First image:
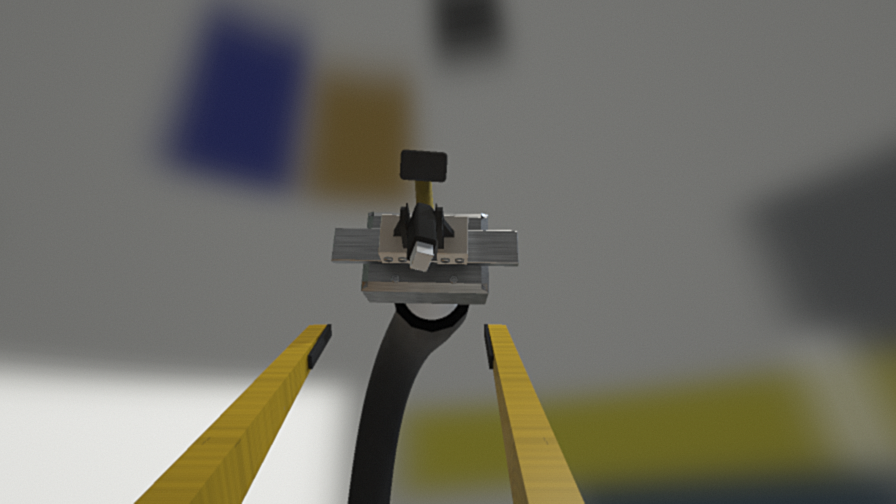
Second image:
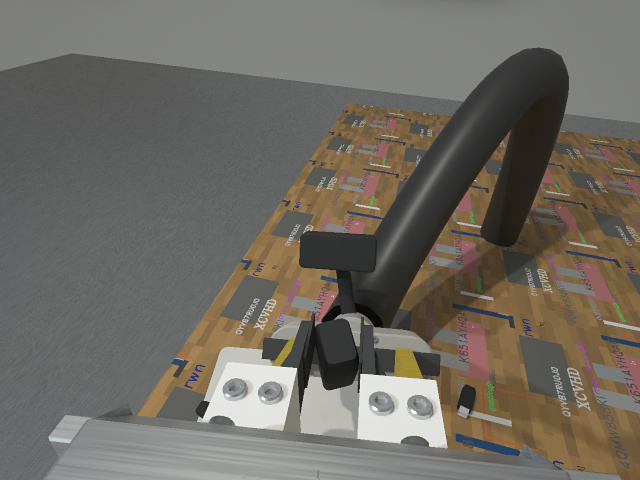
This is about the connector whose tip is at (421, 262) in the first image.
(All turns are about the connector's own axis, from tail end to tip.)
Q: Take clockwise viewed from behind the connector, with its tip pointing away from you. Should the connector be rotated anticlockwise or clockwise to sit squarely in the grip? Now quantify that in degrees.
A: 19° clockwise
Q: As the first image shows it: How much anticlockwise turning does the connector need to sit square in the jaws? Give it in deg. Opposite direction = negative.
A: 19
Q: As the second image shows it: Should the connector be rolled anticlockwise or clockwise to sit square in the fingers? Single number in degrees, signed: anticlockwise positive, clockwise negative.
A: -19
